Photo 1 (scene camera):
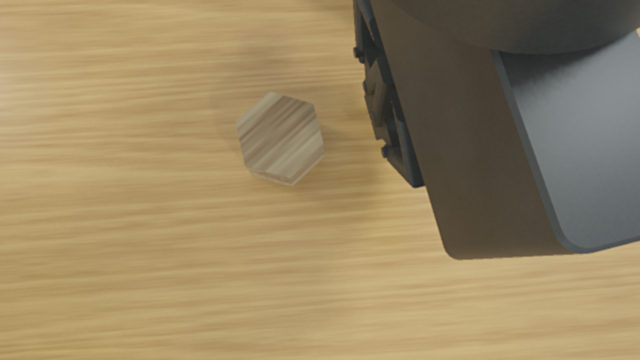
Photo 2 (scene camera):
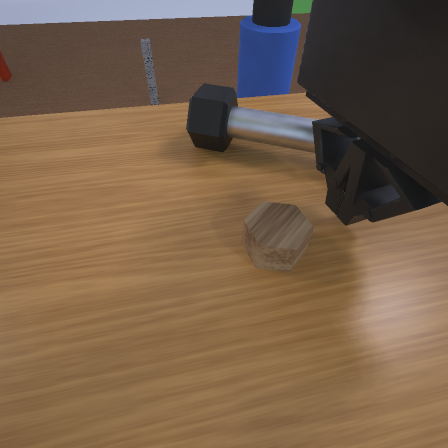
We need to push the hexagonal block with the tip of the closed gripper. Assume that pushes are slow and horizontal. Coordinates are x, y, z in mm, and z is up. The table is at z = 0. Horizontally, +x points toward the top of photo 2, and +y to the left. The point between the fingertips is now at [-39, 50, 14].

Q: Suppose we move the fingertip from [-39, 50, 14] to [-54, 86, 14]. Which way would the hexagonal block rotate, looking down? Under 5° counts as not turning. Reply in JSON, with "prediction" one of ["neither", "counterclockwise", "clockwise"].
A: {"prediction": "neither"}
